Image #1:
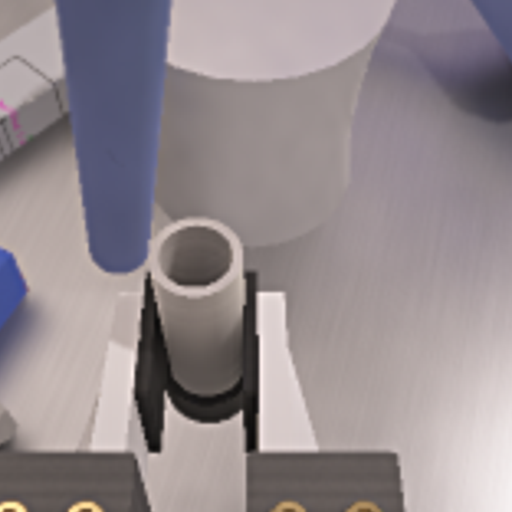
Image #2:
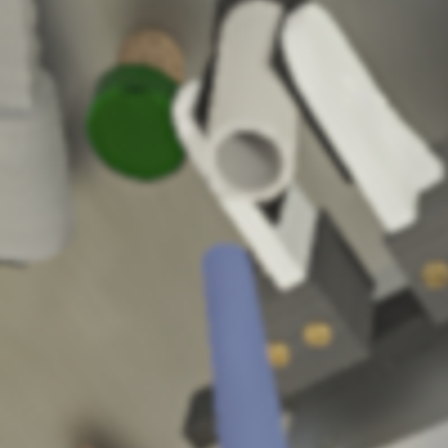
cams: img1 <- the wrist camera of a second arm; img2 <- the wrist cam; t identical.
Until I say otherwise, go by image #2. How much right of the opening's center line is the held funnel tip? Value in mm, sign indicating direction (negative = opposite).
-1.6
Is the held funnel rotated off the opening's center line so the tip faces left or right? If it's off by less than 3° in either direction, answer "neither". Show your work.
Tip at (225,263)
30 mm back along its center line: (250,428)
If it were straight, that would be at (206,432)
The difference has a component of 43.2 px right
At about 8.61 px/mm, that's 43.2 / 8.61 = 5.0 mm
Its tail end leans asin(5.0 / 30) = 10° that way, so its tip points left
Answer: Left
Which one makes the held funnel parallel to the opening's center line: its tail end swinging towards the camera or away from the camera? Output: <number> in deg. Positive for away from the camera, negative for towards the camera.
+2
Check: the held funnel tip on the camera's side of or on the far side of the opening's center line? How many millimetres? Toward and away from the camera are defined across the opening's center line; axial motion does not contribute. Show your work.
Image #2: tip at (225,263), opening at (249,162)
Image #1: tip at (119,247), opening at (195,256)
Let g be the gap along the axis, d the offset away from image #2's camera, and s the offset to the right in image #2
s ≈ -1.6 mm
In image #2 it looks 12.7 mm out along the axis: 0.56 g + 0.83 d + 0.01 s = 12.7
In image #1 it looks 1.7 mm out along the axis: 0.57 g - 0.52 d - 0.64 s = 1.7
Solving: g = 9.4 mm, d = 9.0 mm
Answer: 9.0 mm to the far side
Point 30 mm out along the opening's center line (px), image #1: (172,59)
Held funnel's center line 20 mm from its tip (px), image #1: (116,128)
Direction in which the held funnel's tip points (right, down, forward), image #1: [-0.15, 0.40, 0.91]
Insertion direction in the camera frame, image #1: [0.00, 0.48, 0.88]
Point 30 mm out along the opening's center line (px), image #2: (232,320)
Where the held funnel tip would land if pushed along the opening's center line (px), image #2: (230,218)
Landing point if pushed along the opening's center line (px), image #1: (131,294)
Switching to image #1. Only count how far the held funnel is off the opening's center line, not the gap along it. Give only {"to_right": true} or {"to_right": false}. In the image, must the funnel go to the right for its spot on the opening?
{"to_right": true}
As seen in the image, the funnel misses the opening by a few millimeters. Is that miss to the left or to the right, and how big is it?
To the left, 8.3 mm
